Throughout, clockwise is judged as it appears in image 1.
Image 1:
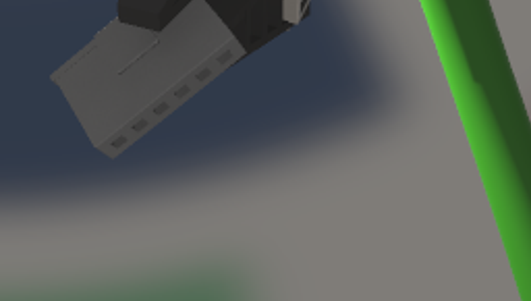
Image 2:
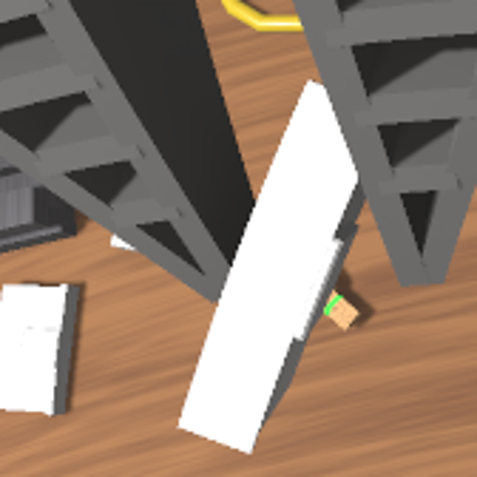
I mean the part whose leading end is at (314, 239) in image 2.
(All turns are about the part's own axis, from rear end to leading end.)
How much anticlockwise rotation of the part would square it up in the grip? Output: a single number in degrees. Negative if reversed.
-28

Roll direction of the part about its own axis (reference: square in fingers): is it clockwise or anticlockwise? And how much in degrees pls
28° anticlockwise
